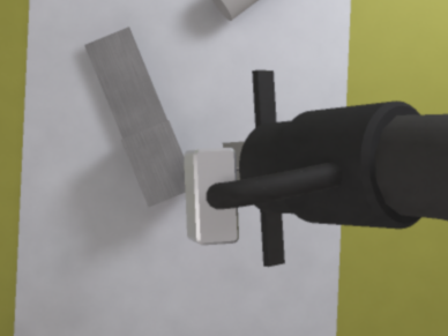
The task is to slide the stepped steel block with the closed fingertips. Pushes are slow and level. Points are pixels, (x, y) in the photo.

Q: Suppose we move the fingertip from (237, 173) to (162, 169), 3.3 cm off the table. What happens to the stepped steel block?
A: It slides, and turns clockwise by about 15° (seen from above).
